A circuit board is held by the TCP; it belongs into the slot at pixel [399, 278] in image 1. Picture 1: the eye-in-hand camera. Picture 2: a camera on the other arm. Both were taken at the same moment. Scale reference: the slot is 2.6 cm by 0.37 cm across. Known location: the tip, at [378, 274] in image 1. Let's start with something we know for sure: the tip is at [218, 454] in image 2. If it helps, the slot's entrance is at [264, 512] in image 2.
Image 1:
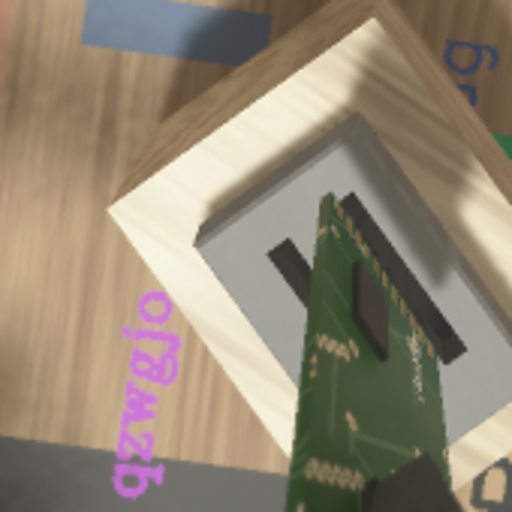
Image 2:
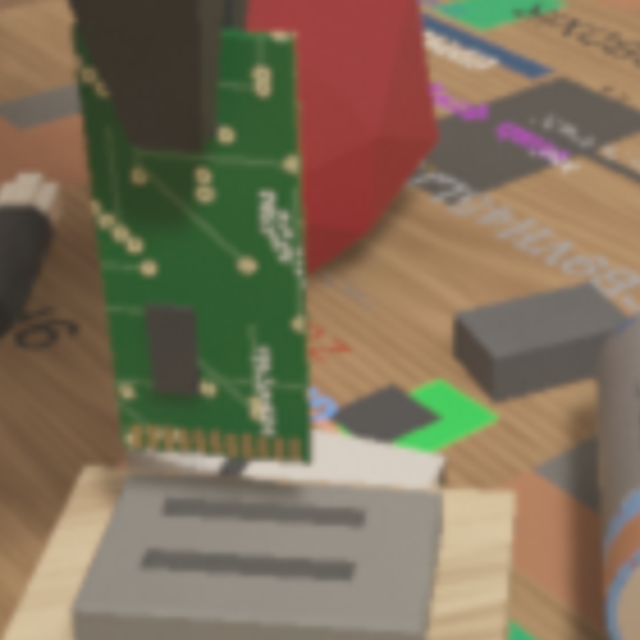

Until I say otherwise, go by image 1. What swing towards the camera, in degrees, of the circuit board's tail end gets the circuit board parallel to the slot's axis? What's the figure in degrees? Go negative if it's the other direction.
0.0

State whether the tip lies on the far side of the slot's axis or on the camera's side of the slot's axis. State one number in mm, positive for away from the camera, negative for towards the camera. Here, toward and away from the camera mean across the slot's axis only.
-4.8

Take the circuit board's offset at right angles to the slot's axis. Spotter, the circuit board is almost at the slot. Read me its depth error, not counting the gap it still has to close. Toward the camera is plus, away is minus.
+4.8 mm
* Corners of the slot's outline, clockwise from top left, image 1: [329, 207], [353, 190], [468, 350], [445, 366]
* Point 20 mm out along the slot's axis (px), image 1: [404, 365]
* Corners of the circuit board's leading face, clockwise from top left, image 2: [127, 442], [313, 459], [311, 466], [123, 449]
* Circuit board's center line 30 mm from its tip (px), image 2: [200, 243]
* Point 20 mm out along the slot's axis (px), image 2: [255, 381]
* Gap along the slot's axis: 8.4 mm
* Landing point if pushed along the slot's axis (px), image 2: [222, 507]
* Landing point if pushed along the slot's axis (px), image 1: [378, 243]

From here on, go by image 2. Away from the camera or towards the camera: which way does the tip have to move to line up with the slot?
Towards

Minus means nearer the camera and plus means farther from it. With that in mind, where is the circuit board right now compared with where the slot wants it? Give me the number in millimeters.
+1.8 mm

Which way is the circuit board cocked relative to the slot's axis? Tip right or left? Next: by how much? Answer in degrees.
0.0°

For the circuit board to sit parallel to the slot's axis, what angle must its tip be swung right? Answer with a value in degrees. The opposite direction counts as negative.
0.0
